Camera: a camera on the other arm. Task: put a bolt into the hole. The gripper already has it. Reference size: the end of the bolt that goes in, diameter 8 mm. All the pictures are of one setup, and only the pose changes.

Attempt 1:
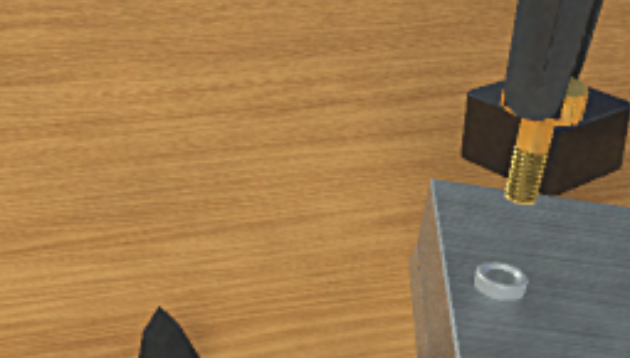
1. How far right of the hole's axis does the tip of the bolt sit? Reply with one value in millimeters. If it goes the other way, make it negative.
0.0

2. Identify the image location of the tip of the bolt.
(520, 198)

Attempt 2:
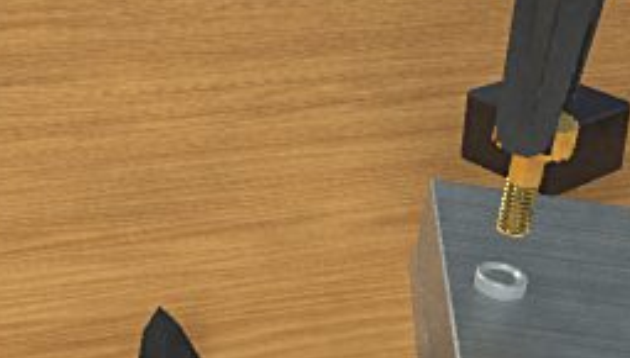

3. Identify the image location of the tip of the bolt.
(512, 230)

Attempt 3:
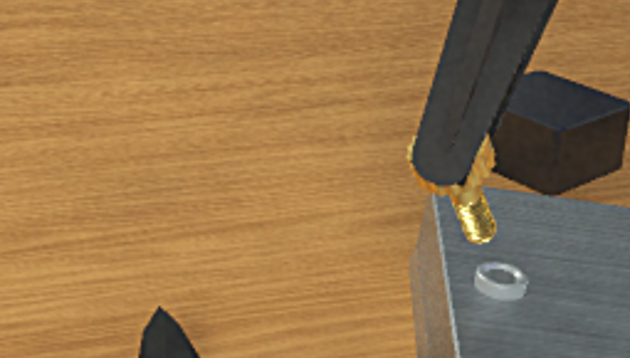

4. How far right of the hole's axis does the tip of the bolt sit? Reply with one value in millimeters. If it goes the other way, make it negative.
-7.2

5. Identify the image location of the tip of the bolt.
(481, 232)

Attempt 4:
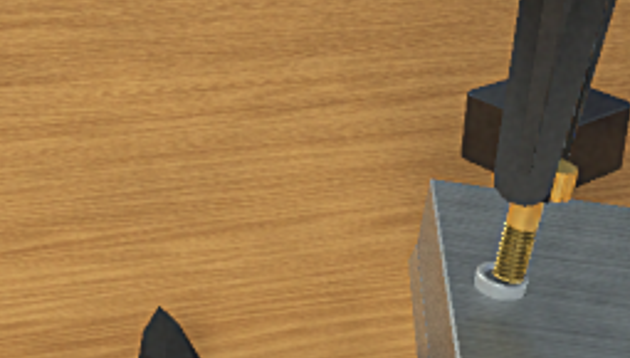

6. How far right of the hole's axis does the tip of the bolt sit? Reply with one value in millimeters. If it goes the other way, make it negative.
+1.5

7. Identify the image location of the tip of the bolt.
(508, 276)

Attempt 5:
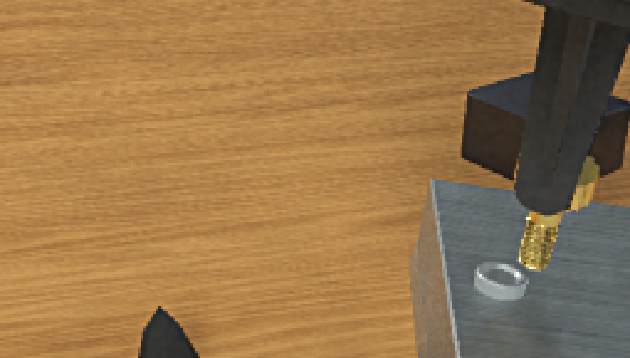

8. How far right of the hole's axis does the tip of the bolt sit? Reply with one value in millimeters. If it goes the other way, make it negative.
+6.6

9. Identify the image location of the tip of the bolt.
(533, 260)

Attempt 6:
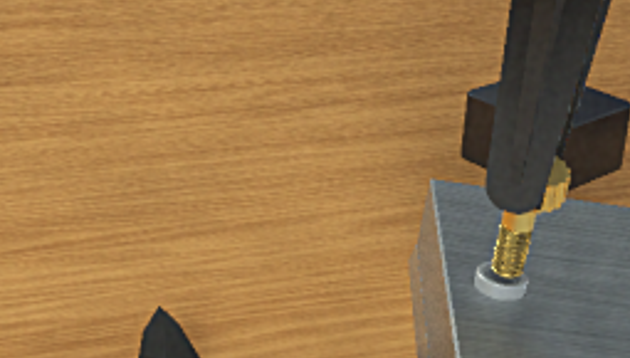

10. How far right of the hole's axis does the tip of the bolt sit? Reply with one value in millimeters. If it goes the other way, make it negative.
+0.9

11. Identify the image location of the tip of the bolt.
(507, 269)

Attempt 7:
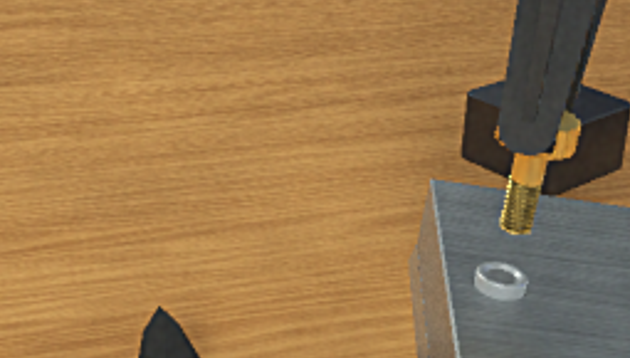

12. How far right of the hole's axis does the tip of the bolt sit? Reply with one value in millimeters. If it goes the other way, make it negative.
+0.5

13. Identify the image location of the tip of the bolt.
(515, 227)

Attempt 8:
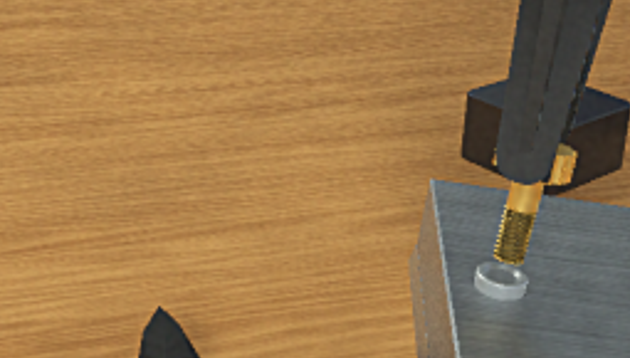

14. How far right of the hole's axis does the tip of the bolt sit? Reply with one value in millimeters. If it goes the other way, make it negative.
+0.6

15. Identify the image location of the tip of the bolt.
(508, 259)
